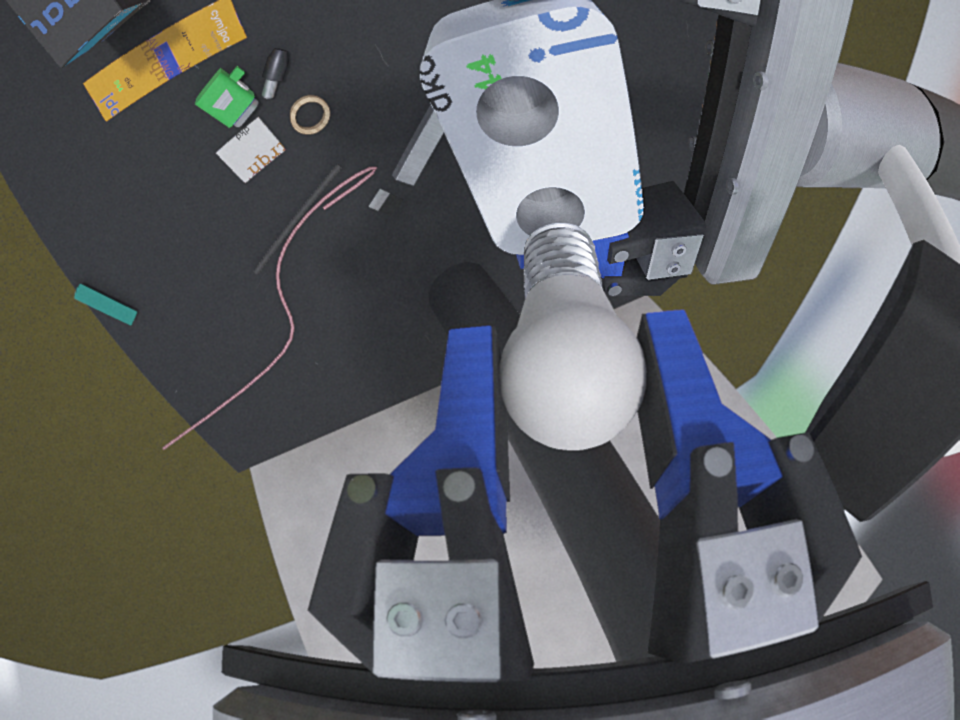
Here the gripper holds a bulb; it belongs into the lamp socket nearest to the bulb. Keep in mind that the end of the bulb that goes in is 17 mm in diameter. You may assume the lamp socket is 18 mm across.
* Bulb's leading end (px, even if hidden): (558, 248)
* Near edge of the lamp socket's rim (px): (545, 187)
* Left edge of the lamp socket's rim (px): (516, 220)
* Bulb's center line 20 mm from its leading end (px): (566, 314)
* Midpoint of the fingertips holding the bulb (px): (568, 348)
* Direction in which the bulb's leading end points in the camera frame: [0.03, -0.83, 0.56]
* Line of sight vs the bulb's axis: 43 deg
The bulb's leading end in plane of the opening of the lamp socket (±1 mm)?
No
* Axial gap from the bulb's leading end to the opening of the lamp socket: 15.0 mm
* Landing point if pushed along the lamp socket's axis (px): (552, 208)
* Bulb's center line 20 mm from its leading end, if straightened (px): (568, 315)
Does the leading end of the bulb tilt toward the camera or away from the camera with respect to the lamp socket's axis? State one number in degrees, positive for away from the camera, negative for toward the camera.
+2
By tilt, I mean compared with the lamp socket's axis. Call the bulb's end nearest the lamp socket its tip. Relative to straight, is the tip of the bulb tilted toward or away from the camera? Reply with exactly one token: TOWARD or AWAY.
AWAY
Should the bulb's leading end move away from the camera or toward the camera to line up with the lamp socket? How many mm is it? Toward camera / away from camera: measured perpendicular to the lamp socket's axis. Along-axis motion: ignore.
2.0 mm away
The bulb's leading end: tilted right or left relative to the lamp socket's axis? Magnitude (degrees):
1 deg right
